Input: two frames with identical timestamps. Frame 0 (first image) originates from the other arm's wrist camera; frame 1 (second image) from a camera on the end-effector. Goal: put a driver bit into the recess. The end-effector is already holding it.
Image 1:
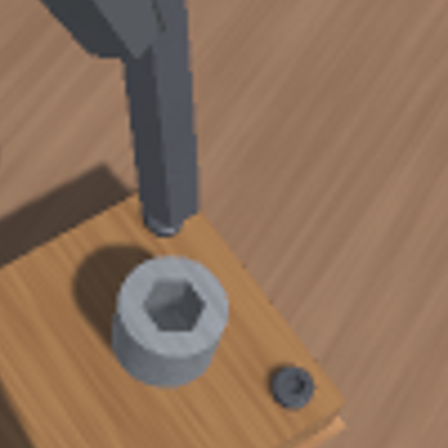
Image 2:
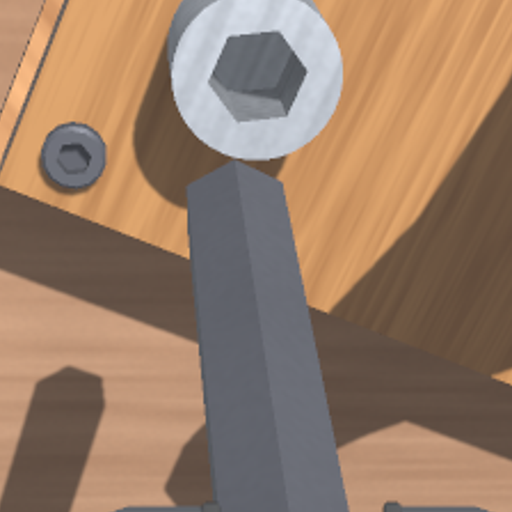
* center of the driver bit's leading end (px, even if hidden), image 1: (170, 201)
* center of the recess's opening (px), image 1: (173, 305)
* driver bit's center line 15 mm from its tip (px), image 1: (163, 124)
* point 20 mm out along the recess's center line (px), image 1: (195, 233)
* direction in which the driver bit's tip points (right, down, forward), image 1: [0.10, 0.54, 0.83]
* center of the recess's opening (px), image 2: (257, 77)
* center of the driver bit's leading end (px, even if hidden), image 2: (234, 204)
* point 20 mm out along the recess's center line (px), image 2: (283, 147)
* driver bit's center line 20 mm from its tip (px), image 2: (258, 369)
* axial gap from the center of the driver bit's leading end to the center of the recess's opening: 17.6 mm
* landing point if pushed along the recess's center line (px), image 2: (218, 136)
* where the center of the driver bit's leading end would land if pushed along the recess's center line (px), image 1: (153, 267)

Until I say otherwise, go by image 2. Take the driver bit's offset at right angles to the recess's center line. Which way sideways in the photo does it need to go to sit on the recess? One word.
right

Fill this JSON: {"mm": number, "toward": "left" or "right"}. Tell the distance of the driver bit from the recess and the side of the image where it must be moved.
{"mm": 4.6, "toward": "right"}

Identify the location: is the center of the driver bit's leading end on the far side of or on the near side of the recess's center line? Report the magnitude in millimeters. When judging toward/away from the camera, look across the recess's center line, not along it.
4.0 mm to the far side

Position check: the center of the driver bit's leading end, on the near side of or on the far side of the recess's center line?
far side

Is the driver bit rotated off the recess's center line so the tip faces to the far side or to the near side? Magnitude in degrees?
12 degrees to the near side

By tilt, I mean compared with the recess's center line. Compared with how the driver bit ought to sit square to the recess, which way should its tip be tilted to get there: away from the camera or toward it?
Away from the camera
